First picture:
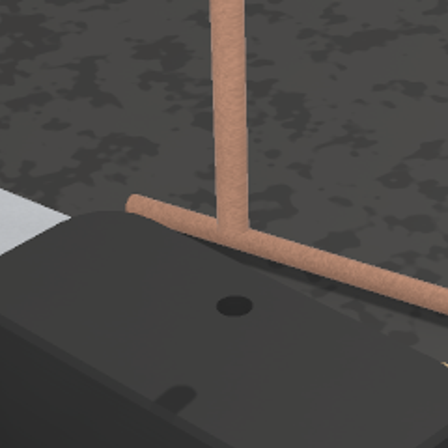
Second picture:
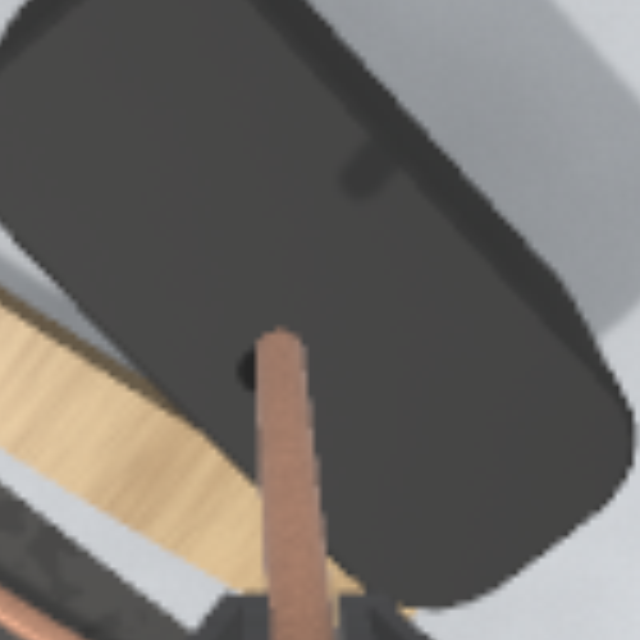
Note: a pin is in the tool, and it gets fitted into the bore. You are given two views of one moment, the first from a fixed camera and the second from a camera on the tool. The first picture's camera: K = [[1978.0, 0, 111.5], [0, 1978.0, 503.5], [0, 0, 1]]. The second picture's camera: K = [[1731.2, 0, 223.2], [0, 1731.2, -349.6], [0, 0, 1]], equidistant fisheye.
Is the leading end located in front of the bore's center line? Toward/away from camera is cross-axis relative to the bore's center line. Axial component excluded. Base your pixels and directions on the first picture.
yes
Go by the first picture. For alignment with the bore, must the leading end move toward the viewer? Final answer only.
no
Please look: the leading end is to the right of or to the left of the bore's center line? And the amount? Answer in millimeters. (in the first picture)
0 mm
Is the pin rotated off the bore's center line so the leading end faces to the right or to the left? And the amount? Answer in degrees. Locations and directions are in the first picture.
0.0°
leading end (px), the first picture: (233, 227)
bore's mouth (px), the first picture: (234, 306)
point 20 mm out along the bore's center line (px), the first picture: (231, 183)
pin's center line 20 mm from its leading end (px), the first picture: (229, 90)
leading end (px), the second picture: (278, 352)
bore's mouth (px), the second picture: (264, 370)
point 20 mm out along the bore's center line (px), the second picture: (269, 460)
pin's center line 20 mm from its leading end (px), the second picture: (286, 454)
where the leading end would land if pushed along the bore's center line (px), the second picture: (272, 274)
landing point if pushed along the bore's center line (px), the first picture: (236, 348)
